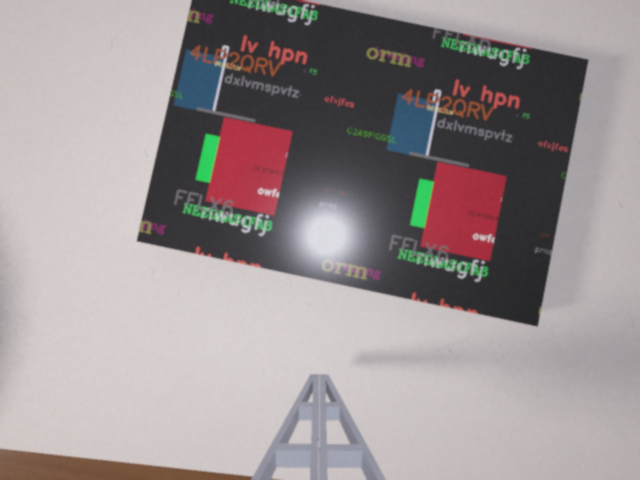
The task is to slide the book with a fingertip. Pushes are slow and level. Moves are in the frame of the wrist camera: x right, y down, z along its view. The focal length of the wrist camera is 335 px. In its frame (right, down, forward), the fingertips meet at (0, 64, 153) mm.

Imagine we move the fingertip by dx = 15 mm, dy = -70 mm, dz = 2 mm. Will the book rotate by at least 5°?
No

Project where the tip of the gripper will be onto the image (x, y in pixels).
(351, 226)

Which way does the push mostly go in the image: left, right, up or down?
up

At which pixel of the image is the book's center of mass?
(361, 156)

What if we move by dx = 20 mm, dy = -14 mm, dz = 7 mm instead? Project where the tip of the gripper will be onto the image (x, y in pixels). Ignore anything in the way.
(360, 345)

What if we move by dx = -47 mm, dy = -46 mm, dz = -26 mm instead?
(195, 287)

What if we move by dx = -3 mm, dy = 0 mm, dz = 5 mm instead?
(313, 375)
